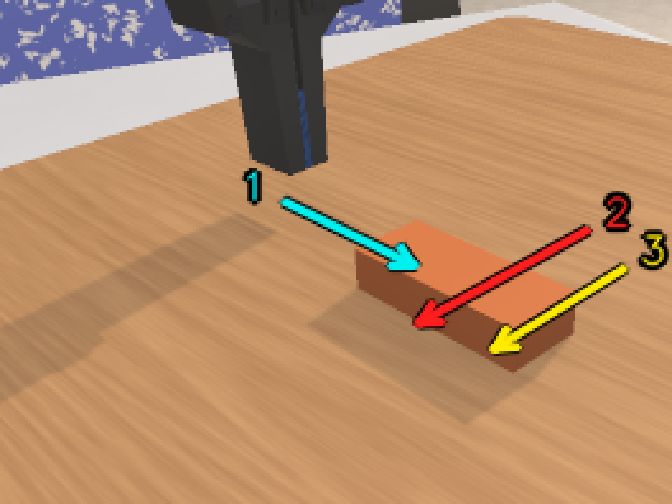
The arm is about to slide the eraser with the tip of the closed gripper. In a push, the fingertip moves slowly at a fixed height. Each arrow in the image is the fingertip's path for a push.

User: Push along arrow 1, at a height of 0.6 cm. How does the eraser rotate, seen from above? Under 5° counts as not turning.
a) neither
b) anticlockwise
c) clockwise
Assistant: a
